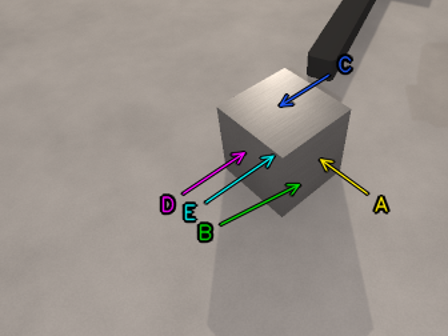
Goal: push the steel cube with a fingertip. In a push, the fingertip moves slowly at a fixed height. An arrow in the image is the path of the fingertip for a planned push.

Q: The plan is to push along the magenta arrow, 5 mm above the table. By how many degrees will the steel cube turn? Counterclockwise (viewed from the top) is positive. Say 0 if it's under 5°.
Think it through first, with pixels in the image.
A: The push goes from (183, 193) to (243, 153).
In the image, it goes mostly right.
The center of mass is at (283, 141). Projected to the push's height, it's at (283, 163).
The push's line passes above the center of mass.
Pushing right, above the center of mass, turns it clockwise.
Answer: -19
